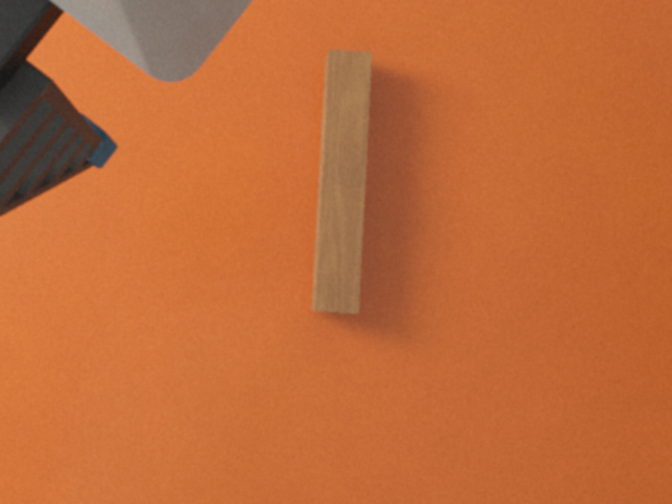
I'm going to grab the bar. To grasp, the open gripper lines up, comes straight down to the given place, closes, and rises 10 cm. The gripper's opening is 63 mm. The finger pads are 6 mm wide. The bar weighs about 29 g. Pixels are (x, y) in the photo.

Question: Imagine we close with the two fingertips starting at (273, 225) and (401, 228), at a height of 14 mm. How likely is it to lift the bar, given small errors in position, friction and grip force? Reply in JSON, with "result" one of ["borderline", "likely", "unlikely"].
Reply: {"result": "likely"}
